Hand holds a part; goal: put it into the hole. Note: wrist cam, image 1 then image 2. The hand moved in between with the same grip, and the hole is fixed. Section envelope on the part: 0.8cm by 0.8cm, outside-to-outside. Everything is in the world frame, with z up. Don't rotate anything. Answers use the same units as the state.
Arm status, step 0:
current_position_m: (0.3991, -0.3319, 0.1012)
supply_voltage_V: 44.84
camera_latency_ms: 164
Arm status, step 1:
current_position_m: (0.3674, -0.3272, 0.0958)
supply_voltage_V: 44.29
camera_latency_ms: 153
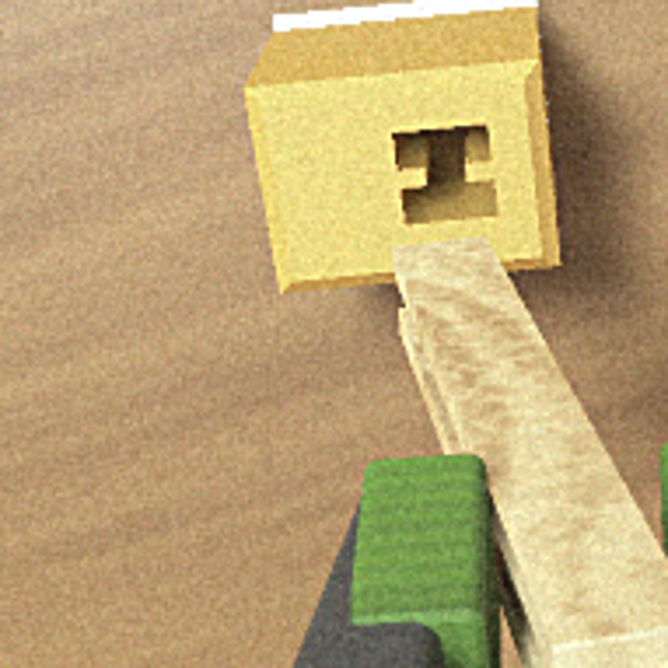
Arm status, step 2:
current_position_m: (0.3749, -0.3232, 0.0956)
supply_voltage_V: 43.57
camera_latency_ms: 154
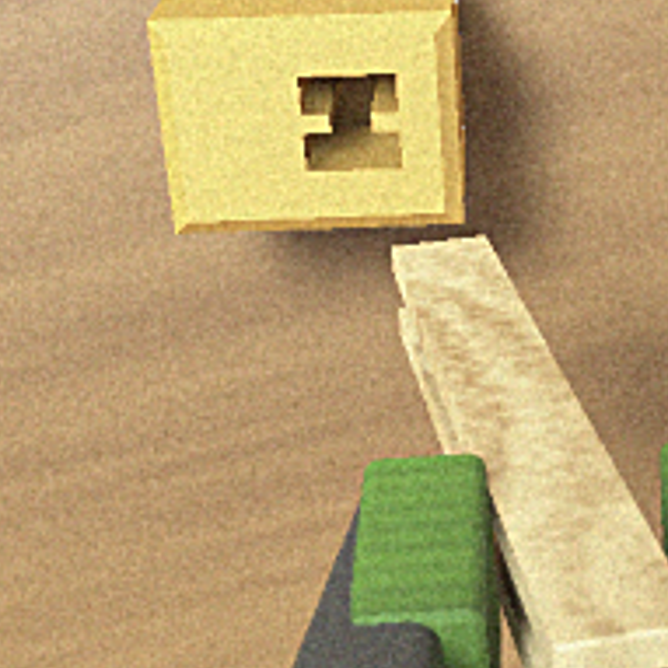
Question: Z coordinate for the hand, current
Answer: 0.0956

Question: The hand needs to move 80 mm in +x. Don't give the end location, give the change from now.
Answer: (0.0800, 0.0000, 0.0000)

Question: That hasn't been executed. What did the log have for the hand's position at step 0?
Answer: (0.3991, -0.3319, 0.1012)
